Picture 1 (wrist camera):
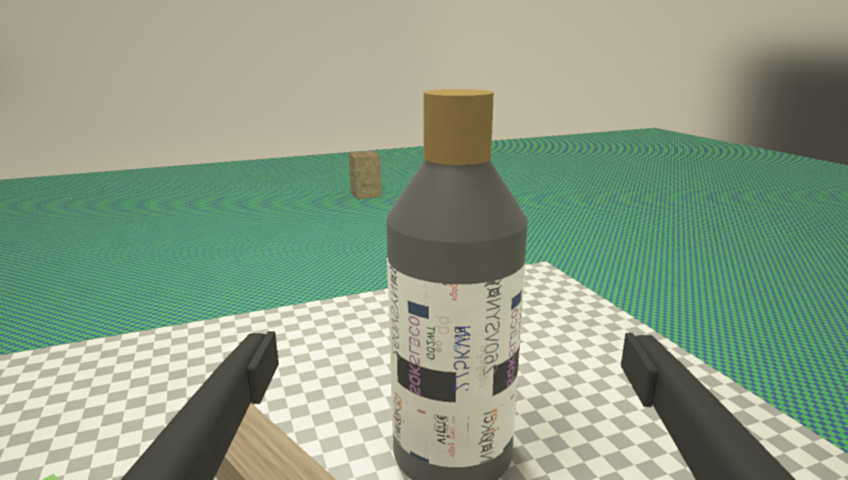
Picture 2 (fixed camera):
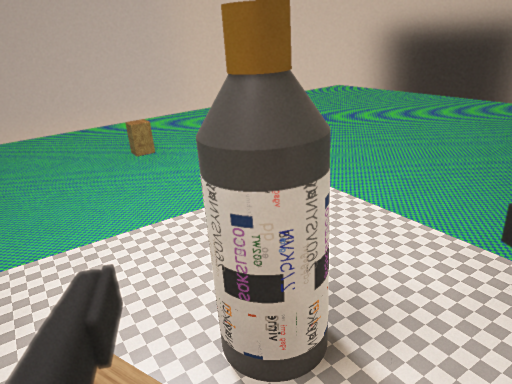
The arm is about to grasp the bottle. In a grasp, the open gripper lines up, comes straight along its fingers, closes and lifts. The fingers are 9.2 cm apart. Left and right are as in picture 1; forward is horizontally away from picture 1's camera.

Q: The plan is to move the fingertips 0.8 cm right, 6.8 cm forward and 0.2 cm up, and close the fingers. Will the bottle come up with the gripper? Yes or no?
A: No

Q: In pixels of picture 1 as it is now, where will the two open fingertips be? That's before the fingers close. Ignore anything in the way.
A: [343, 247] and [583, 248]
